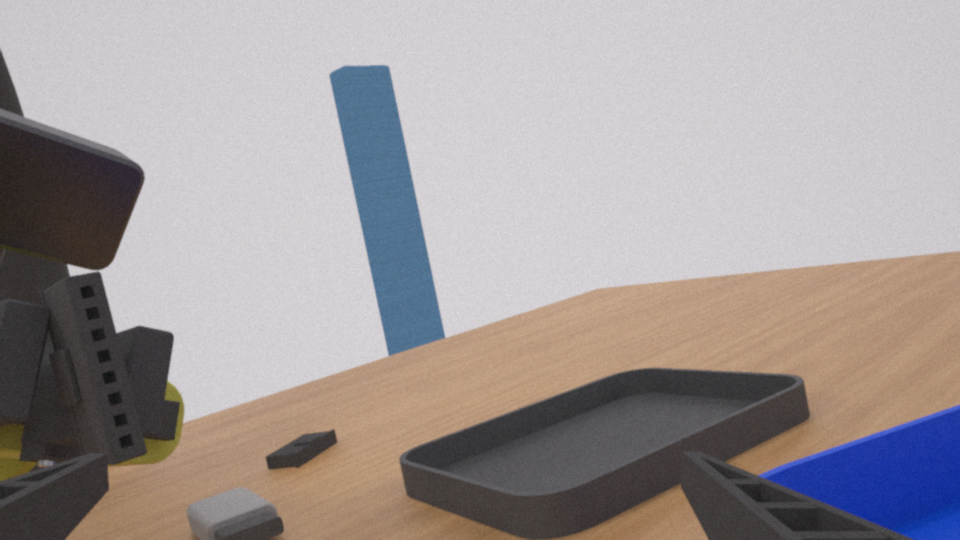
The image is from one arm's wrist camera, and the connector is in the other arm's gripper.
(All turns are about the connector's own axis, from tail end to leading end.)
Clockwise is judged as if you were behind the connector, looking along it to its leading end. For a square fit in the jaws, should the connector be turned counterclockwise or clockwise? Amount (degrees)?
counterclockwise, 24°
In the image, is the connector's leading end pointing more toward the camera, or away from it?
toward
